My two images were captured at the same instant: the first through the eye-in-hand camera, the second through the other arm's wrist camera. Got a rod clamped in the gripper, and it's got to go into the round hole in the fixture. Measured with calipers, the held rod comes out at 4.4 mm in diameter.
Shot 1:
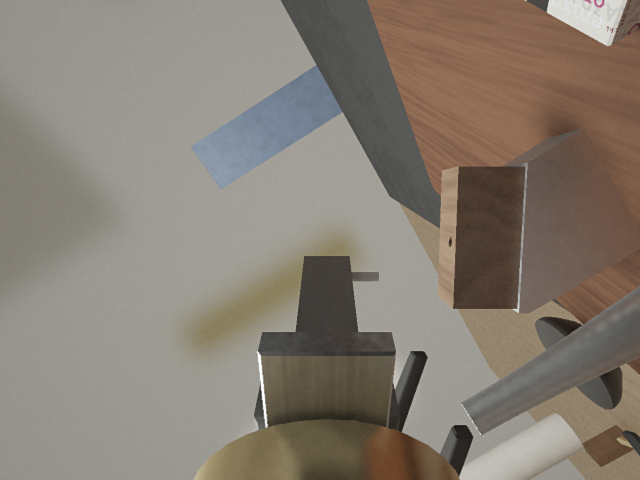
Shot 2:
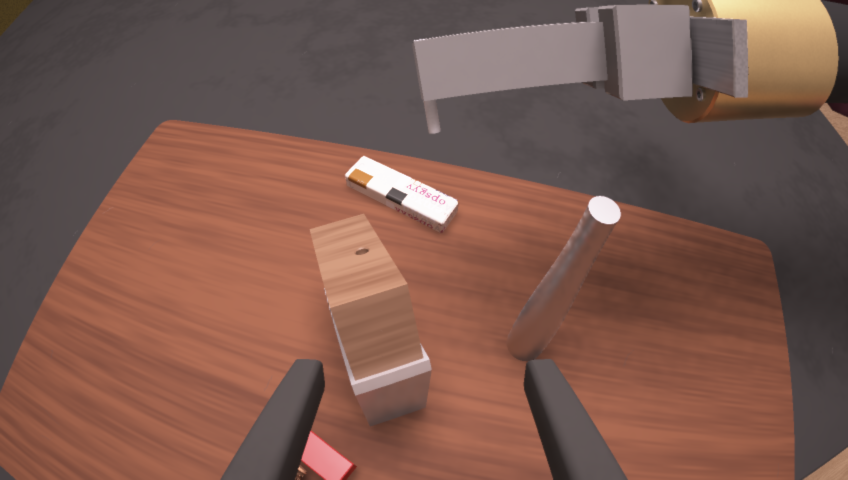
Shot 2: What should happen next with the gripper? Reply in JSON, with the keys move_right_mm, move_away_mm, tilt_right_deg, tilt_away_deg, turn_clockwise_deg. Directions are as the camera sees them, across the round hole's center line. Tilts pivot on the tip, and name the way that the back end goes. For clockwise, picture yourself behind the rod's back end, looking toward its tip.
{"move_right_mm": -36.3, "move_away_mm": 5.0, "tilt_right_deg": 0, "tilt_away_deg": 0, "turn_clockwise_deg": 0}
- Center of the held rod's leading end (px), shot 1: (378, 276)
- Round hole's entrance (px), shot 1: (449, 241)
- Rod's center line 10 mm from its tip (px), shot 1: (356, 276)
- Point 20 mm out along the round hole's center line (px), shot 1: (413, 241)
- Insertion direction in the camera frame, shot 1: [1.00, 0.00, 0.00]
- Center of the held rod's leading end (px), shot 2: (434, 132)
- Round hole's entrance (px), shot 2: (361, 250)
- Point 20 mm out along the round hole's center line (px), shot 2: (350, 205)
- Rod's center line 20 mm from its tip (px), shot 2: (425, 78)
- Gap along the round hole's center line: 43.4 mm
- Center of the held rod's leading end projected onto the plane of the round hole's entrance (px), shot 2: (451, 238)
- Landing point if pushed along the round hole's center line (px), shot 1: (473, 276)

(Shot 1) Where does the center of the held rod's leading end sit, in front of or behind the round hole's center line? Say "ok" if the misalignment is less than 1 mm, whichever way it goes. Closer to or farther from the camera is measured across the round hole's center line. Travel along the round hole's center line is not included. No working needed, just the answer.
In front
